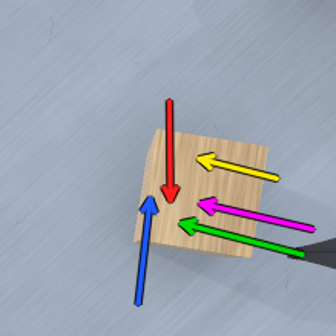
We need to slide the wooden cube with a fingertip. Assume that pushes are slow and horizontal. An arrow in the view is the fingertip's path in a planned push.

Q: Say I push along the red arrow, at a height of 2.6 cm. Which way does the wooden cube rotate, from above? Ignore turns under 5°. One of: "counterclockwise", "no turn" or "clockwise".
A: counterclockwise
